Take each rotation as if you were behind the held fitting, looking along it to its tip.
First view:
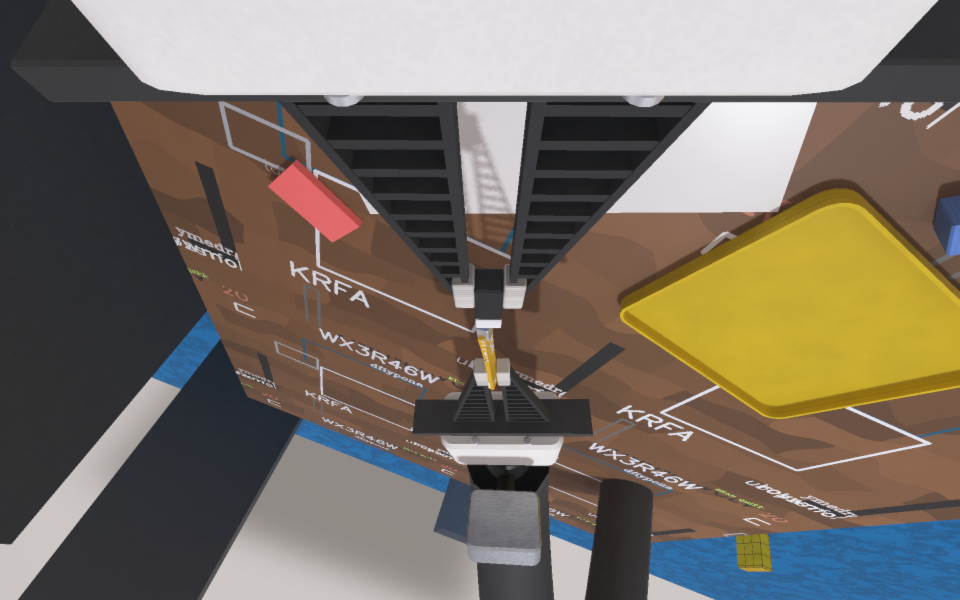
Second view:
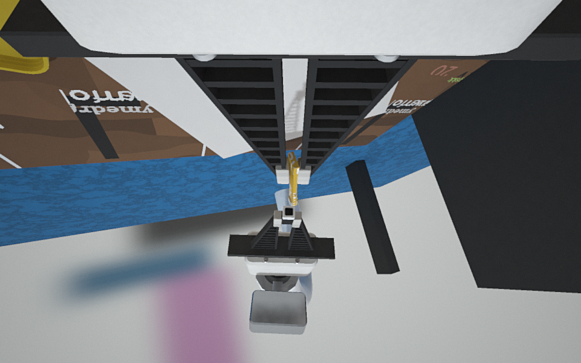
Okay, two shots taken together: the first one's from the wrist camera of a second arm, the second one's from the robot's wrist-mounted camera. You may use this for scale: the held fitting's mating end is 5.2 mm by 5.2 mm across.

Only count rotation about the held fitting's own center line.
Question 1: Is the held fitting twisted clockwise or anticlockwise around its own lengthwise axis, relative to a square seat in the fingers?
Anticlockwise

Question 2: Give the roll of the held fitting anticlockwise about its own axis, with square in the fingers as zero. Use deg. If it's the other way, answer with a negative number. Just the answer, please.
19.0
